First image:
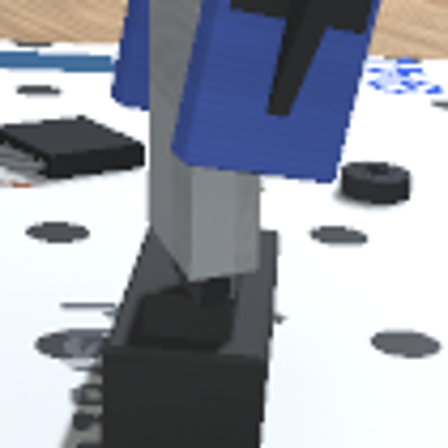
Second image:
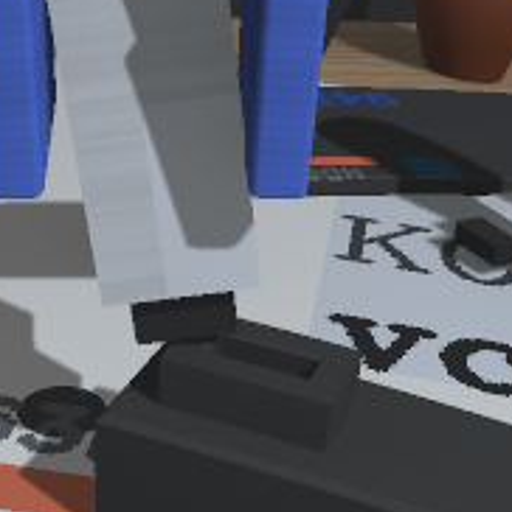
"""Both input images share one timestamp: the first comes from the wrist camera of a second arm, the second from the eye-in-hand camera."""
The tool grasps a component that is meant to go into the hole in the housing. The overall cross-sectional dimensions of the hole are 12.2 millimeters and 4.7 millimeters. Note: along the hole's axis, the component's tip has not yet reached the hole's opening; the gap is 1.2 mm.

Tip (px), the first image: (200, 286)
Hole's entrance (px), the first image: (195, 272)
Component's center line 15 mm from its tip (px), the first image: (202, 194)
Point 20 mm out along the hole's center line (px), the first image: (201, 142)
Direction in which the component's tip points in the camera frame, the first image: [-0.09, 0.82, 0.57]
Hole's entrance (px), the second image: (263, 353)
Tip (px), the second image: (186, 331)
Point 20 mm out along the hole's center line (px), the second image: (279, 197)
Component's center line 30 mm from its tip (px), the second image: (151, 83)
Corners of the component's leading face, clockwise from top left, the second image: (138, 329), (233, 318), (236, 333), (139, 345)
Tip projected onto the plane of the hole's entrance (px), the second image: (186, 340)
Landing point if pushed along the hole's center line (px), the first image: (199, 294)
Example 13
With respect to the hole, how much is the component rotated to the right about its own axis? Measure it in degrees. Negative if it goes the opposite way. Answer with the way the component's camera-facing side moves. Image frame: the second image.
26
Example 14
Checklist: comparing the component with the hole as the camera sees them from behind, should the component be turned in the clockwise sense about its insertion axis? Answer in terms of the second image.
Yes
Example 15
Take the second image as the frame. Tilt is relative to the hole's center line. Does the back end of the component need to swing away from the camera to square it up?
No
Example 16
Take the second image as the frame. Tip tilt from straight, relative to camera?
4° toward the camera.
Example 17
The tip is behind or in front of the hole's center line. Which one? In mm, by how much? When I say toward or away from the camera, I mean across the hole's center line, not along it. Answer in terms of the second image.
Behind, 2 mm
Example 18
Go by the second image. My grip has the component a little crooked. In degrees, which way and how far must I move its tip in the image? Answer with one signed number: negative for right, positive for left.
10°
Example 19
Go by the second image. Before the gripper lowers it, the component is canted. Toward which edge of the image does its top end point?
Left
